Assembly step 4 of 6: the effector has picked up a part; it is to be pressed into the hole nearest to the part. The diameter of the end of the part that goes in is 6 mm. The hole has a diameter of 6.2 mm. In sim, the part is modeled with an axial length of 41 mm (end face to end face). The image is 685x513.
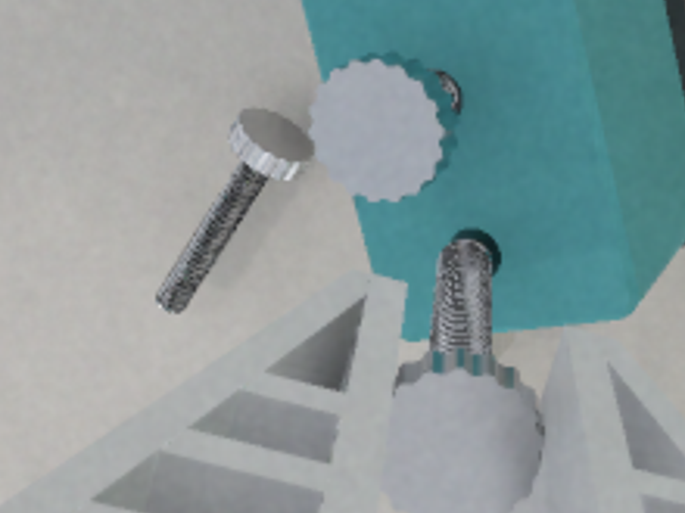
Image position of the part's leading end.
(464, 263)
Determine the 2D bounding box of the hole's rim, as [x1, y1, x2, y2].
[448, 228, 501, 282]
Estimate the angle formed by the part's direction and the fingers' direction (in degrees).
0
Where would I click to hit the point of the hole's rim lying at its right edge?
(501, 258)
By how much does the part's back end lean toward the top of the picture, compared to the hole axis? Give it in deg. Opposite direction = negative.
-1
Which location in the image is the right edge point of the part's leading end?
(491, 262)
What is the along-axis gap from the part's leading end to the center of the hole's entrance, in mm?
2.8
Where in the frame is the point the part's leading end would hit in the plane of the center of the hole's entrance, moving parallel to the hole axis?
(474, 255)
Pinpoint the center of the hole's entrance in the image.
(474, 255)
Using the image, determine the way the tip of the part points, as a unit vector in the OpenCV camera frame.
[-0.02, -0.31, 0.95]
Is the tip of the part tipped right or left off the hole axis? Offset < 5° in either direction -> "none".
left
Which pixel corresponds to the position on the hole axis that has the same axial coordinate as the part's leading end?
(465, 263)
